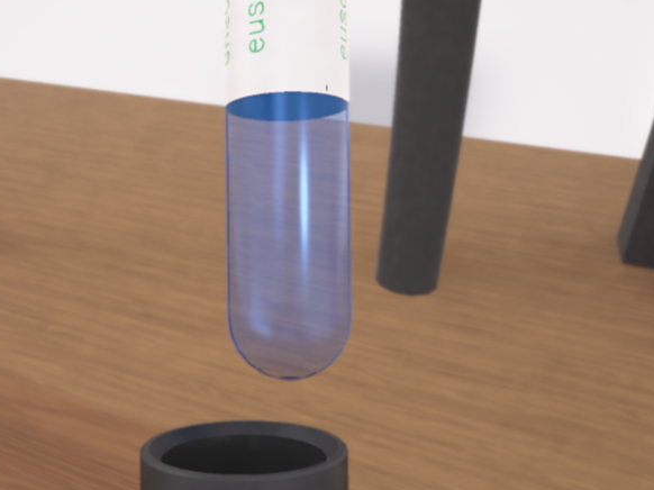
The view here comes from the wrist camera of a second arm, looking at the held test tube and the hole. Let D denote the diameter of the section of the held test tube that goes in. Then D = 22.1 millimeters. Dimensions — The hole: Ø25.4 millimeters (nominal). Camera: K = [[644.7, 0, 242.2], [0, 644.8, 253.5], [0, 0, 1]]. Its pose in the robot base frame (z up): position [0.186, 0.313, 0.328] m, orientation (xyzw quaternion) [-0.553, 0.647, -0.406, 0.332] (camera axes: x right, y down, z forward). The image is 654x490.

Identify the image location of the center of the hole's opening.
[243, 444]
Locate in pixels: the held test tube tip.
[289, 378]
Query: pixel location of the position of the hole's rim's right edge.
[326, 444]
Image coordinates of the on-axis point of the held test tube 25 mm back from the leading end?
[288, 238]
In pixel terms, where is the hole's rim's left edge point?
[161, 444]
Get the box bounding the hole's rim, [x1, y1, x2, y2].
[161, 423, 326, 470]
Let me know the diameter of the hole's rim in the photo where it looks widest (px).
165
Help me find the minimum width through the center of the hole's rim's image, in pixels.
47
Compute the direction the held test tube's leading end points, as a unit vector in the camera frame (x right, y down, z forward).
[0.01, 1.00, -0.02]
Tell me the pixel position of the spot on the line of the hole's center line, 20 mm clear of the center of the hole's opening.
[242, 313]
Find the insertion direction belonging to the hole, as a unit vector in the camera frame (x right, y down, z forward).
[0.01, 1.00, -0.02]
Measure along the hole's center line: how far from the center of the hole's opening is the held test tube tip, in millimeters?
7 mm
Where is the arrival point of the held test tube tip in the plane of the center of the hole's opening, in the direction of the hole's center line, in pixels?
[290, 418]
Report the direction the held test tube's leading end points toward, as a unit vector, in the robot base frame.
[-0.46, 0.05, -0.89]
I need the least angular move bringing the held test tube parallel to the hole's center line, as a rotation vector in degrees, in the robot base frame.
[0, 0, 0]
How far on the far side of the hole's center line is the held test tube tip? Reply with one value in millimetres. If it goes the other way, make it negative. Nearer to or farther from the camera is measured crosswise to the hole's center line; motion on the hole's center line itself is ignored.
16
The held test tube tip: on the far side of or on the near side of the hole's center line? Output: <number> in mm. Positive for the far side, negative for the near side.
16
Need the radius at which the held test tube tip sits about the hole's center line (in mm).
18
